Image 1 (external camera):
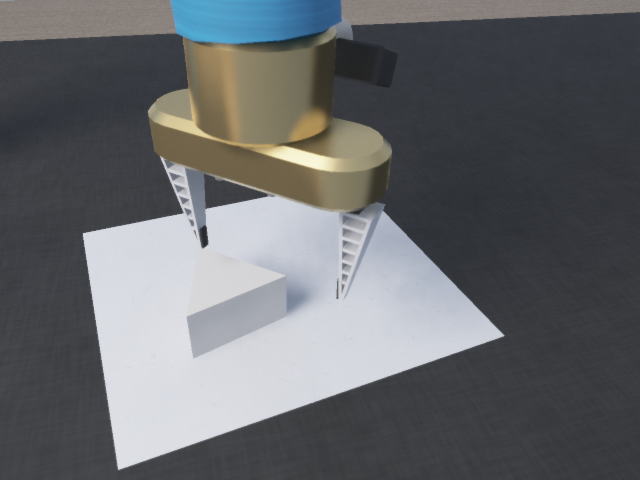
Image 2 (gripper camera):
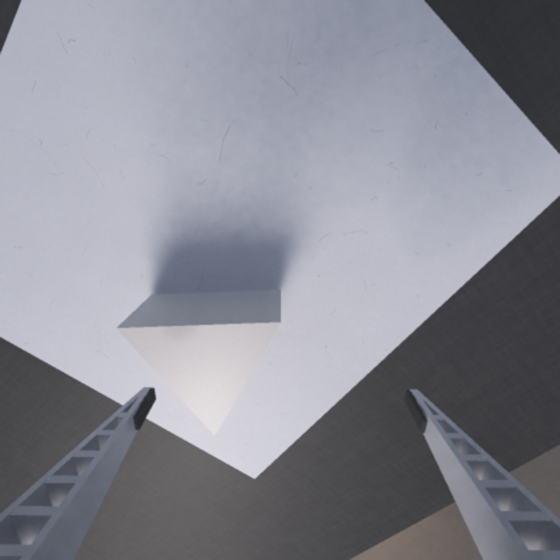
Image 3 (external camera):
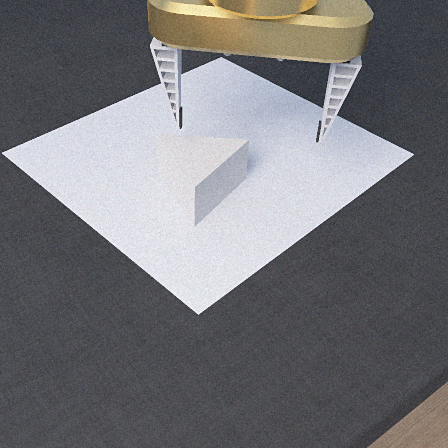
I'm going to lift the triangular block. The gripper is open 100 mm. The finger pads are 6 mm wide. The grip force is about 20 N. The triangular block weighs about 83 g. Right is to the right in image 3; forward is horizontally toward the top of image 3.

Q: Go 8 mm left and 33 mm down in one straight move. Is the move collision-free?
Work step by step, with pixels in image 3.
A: Path of the gripper's tip: [248, 133] to [235, 169]
Height above the table: 59 mm to 26 mm
After 21 mm, a finger hits the triangular block at [174, 150].
Answer: No
